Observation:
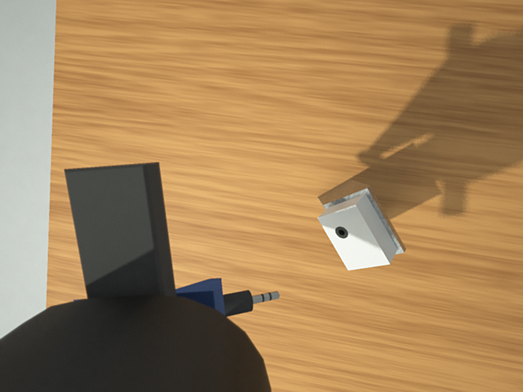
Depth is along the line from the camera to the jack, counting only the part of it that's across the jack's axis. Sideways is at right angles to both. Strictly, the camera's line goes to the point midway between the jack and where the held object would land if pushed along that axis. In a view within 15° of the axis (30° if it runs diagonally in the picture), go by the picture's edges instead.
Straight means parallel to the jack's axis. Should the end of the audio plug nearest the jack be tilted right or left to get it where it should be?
left
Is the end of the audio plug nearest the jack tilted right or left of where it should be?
right
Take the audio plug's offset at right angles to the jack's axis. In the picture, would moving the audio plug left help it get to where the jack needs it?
No
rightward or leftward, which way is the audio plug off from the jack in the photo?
leftward
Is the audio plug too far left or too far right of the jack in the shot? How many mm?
Left, 3.4 mm
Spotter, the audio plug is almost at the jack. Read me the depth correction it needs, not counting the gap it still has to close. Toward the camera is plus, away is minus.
-1.5 mm
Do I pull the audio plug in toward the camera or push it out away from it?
Push it out away from the camera, 1.5 mm.
